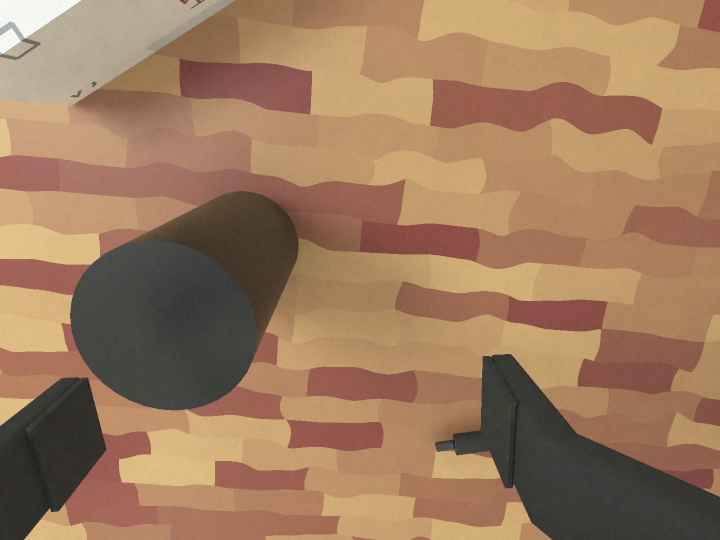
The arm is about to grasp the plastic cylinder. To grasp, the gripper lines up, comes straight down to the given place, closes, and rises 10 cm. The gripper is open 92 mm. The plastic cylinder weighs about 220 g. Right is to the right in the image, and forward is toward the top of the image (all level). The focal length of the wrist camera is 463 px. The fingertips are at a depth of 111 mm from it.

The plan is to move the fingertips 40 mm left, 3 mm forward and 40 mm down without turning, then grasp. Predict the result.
It's held firmly, and lifts cleanly.

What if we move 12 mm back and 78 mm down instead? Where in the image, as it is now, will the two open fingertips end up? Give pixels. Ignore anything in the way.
(204, 326) and (429, 313)

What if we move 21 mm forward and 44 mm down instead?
(160, 274) and (450, 258)

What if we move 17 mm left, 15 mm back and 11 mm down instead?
(66, 436) and (404, 418)

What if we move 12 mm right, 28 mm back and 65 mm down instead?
(229, 378) and (463, 366)

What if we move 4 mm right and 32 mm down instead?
(168, 352) and (468, 336)

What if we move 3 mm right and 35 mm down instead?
(167, 347) and (460, 331)

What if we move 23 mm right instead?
(193, 413) and (576, 392)

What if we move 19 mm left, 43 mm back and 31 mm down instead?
(110, 472) and (387, 457)
